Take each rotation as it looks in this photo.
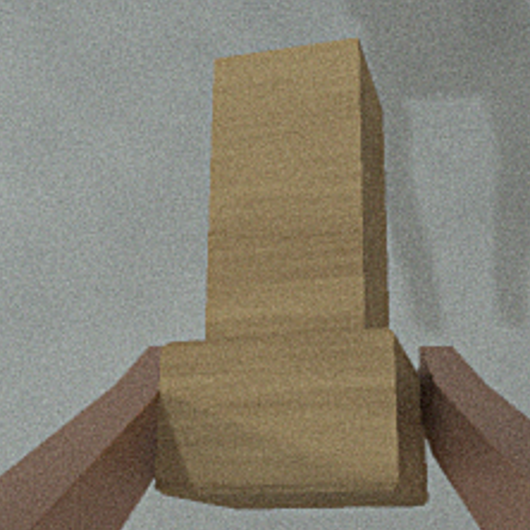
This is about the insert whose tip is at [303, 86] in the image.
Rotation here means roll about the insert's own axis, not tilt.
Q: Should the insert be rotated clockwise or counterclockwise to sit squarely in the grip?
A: clockwise
